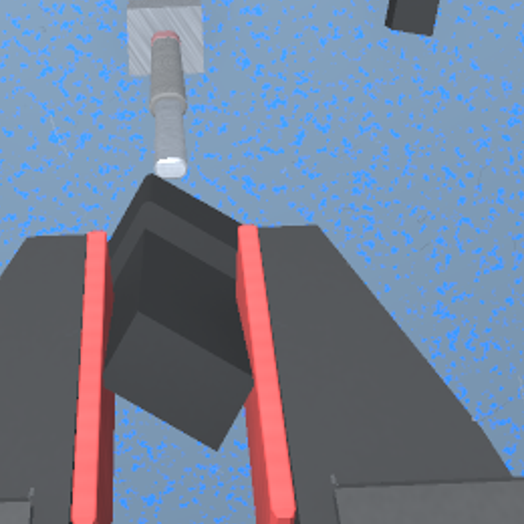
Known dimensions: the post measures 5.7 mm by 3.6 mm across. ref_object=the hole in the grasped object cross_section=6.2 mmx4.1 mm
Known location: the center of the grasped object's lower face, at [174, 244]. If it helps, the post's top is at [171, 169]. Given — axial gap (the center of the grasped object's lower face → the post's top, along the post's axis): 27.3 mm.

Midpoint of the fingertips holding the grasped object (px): [174, 273]
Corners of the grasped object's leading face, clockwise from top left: [148, 170], [251, 228], [200, 318], [98, 259]
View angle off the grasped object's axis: 19°
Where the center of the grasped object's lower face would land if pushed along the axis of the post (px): [171, 170]
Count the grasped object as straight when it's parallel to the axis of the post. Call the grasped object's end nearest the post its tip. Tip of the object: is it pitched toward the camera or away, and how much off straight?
Away, 6°
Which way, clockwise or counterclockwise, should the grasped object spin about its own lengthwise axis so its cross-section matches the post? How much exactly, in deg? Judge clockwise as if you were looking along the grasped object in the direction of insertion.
Counterclockwise, 32°
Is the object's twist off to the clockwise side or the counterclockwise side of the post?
clockwise
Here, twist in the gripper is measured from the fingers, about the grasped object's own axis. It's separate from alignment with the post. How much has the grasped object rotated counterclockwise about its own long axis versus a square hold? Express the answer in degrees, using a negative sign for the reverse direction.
-32
